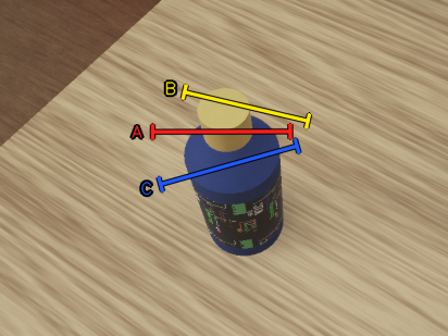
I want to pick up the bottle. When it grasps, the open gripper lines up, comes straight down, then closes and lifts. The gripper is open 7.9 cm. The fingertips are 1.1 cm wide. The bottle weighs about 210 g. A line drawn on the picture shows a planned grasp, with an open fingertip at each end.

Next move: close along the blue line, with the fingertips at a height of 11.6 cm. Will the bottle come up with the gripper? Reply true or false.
false
